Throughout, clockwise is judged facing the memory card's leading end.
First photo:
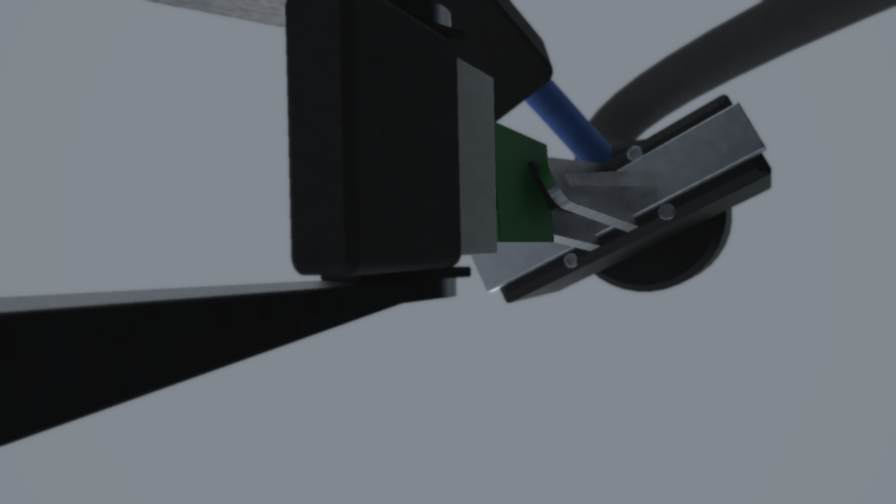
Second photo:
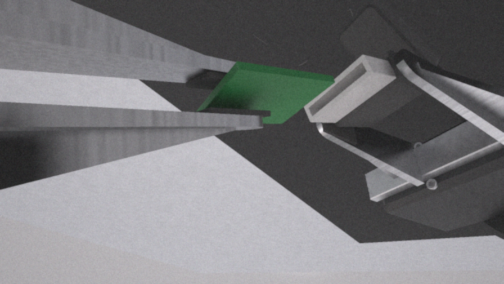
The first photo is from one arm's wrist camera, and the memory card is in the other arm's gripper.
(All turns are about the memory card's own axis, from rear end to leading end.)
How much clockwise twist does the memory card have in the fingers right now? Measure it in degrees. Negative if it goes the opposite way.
+22
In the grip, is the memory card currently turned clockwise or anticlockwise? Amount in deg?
22° clockwise
